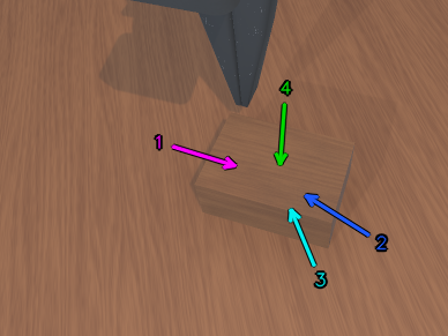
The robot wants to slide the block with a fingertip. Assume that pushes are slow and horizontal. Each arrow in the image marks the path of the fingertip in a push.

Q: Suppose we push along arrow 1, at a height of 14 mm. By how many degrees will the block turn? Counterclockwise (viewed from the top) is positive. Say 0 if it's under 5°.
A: 0
